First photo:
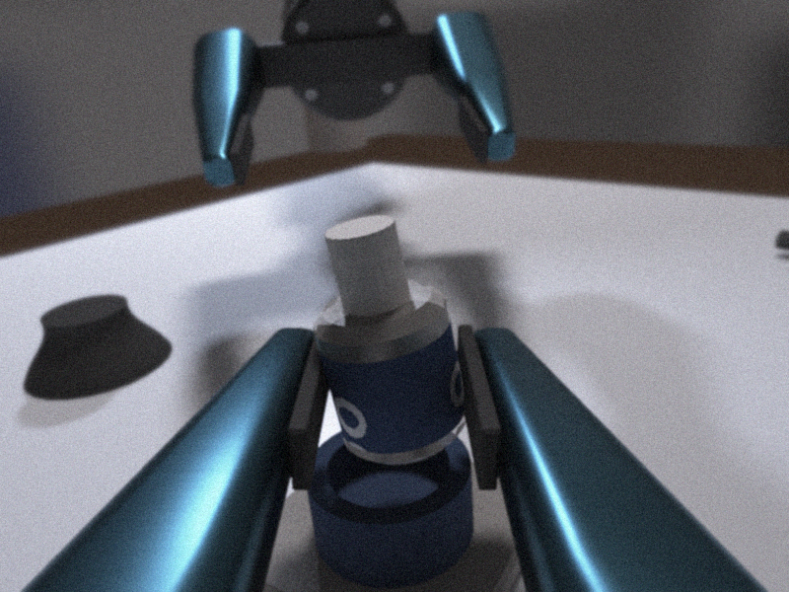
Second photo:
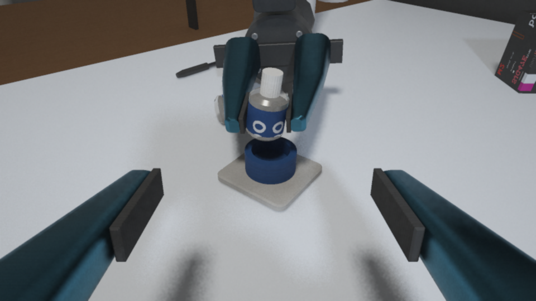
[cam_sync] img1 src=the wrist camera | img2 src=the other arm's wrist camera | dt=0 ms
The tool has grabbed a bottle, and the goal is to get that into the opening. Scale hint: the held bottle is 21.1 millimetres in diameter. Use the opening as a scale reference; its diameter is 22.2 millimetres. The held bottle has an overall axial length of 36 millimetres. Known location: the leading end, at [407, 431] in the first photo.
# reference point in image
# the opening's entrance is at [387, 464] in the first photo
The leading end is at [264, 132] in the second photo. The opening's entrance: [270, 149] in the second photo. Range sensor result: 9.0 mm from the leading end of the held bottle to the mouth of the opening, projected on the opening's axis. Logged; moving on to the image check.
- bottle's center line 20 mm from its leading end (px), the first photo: [382, 325]
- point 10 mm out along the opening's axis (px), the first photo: [382, 416]
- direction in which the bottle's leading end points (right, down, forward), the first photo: [0.20, 0.91, 0.37]
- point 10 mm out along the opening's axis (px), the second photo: [271, 134]
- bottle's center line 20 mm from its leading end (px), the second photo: [268, 100]
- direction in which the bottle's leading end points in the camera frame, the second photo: [-0.13, 0.81, 0.58]
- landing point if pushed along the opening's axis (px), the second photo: [264, 145]
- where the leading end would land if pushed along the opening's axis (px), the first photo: [411, 474]
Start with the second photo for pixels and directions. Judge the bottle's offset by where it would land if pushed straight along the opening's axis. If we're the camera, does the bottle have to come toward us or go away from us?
toward us
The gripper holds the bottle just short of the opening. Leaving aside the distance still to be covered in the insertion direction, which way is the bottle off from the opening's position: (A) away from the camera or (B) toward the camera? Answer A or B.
A
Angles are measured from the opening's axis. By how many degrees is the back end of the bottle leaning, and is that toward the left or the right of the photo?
6.7°, toward the right.
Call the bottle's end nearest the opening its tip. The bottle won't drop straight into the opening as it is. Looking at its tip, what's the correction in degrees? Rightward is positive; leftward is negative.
+6.7°
